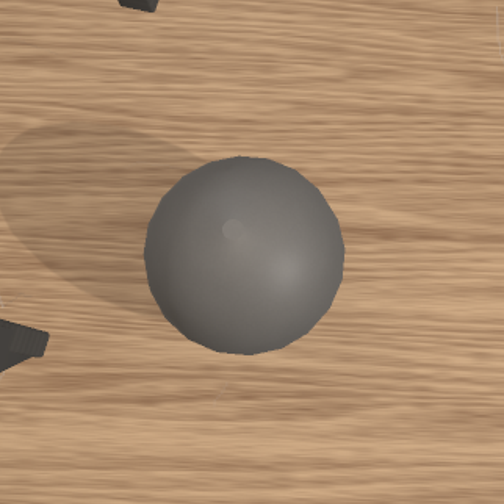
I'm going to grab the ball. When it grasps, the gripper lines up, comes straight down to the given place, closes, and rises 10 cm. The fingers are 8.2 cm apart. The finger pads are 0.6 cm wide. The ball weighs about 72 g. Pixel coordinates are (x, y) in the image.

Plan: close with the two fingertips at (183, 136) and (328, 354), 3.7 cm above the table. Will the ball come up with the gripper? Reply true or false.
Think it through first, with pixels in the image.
Way in: clear.
The fingers overlap it by 2.5 cm from their tips.
Width at the pads: 5.8 cm
Once gripped, the pads press on it about 10° from head-on.
Weight: about 72 g
Center of mass: (246, 256), 0.5 cm horizontally from the middle of where it's gripped
The pads can hold that.
Answer: true
